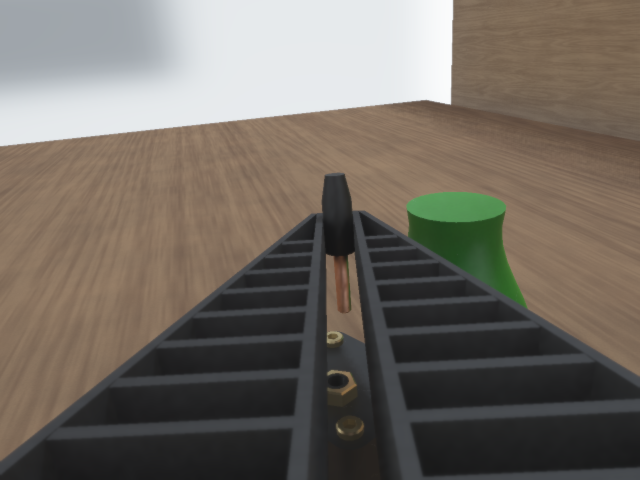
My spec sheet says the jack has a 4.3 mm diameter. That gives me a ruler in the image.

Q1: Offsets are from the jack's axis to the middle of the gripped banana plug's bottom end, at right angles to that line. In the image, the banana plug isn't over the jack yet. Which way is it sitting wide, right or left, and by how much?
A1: Right, 3.5 mm
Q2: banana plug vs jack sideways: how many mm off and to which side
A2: 3.5 mm, right
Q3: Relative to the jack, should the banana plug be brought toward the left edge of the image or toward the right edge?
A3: It should be brought toward the left edge.
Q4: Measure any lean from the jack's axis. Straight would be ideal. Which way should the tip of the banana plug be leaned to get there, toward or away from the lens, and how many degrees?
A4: Away from the lens, 5°
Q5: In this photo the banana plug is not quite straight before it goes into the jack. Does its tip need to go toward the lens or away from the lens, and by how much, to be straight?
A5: Away from the lens, 5°
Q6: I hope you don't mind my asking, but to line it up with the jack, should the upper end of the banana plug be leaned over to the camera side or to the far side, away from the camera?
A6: Camera side
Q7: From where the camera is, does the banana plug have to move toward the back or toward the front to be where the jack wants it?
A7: front
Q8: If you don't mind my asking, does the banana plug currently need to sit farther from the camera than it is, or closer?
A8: closer
